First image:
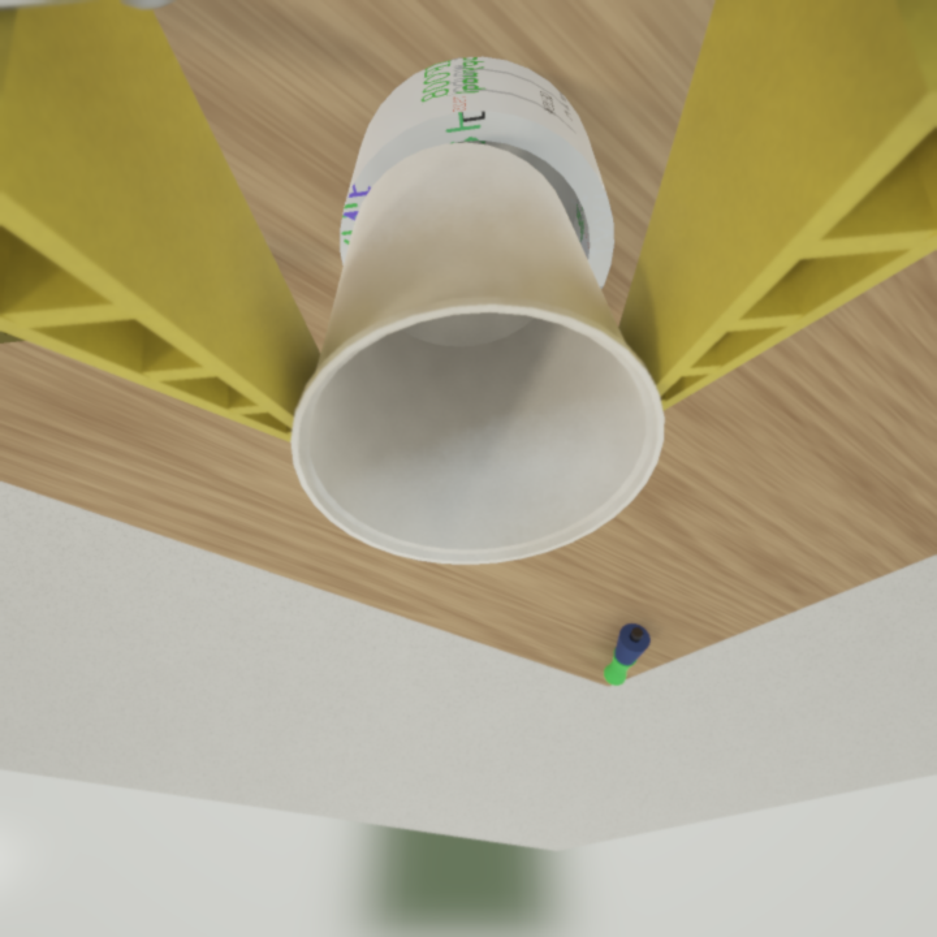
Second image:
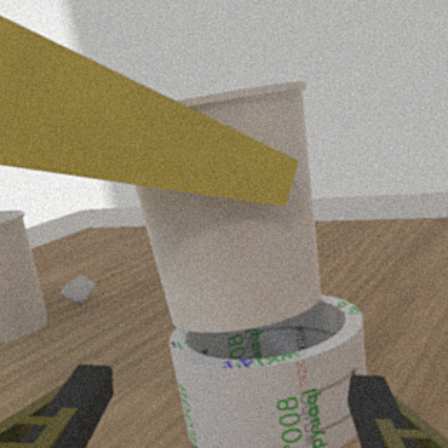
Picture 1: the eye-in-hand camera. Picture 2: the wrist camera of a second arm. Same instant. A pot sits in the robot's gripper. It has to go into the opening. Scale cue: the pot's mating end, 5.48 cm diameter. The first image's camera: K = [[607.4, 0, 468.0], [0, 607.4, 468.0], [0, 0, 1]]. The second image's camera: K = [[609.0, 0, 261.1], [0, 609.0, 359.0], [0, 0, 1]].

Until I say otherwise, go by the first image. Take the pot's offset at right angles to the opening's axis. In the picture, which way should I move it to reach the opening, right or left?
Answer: right

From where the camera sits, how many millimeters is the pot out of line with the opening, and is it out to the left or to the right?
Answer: 4 mm, to the left

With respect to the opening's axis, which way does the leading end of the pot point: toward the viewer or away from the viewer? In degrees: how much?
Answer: 1° away

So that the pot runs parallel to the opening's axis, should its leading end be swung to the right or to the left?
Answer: right

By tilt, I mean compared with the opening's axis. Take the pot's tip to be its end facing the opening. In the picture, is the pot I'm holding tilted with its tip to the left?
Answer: Yes

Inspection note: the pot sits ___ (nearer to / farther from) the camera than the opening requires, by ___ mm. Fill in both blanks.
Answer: Nearer to, 6 mm

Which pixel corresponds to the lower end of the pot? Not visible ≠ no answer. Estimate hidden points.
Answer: (461, 258)

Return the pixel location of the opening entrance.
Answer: (476, 259)

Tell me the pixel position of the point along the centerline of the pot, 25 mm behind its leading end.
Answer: (466, 315)

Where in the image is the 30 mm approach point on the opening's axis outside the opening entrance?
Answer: (478, 326)

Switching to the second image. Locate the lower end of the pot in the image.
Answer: (246, 305)

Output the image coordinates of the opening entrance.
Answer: (265, 325)

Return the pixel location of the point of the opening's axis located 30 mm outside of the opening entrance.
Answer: (254, 248)

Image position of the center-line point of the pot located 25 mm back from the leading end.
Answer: (233, 237)

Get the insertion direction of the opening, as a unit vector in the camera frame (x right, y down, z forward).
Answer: [0.13, 0.90, 0.41]

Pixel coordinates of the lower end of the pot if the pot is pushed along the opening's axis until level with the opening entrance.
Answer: (250, 332)

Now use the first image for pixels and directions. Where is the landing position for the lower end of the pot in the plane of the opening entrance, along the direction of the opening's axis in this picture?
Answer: (462, 237)

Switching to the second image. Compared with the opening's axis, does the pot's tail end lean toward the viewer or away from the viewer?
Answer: away
